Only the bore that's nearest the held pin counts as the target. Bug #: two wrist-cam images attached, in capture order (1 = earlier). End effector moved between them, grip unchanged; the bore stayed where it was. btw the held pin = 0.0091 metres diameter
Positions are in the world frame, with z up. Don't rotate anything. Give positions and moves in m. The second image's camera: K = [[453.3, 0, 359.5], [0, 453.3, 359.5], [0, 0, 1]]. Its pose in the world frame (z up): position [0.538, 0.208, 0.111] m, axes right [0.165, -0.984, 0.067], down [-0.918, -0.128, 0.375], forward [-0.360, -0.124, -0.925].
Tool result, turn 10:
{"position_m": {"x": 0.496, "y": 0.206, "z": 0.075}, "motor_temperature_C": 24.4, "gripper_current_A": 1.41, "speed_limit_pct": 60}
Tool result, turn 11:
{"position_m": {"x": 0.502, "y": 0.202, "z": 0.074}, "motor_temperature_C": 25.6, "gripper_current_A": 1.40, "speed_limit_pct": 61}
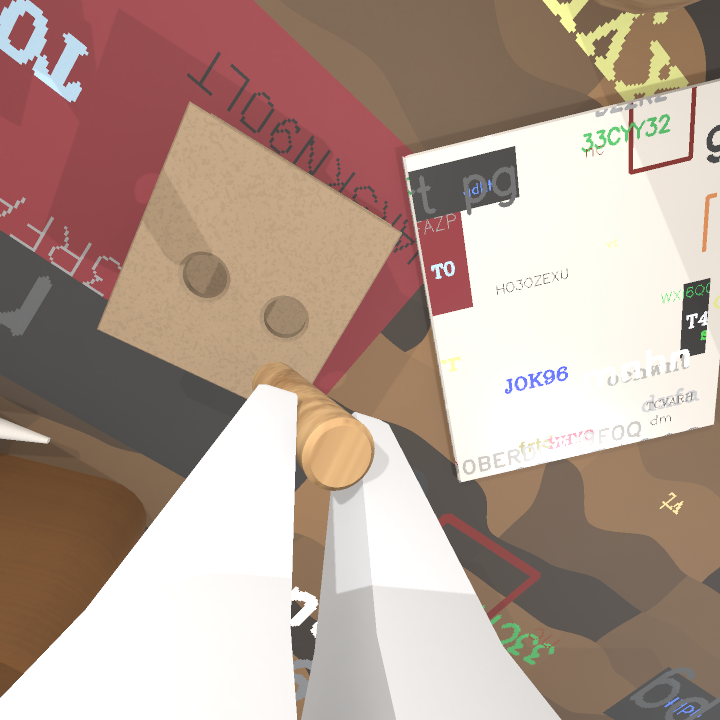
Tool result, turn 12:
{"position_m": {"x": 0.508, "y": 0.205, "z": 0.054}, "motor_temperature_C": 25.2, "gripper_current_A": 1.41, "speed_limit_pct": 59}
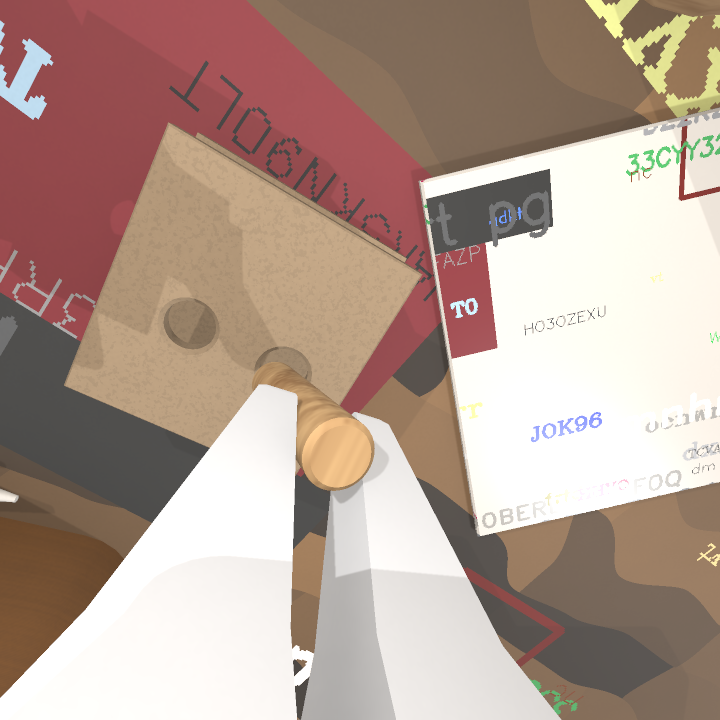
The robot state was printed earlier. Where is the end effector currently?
{"x": 0.508, "y": 0.205, "z": 0.054}
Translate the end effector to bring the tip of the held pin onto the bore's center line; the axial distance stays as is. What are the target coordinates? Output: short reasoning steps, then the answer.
Now at {"x": 0.508, "y": 0.205, "z": 0.054}
Move by {"x": 0.001, "y": -0.001, "z": 0.000}
x: 0.508 + 0.001 = 0.509
y: 0.205 - 0.001 = 0.204
z: 0.054 + 0.000 = 0.054
Answer: {"x": 0.509, "y": 0.204, "z": 0.054}
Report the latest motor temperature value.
25.2 C
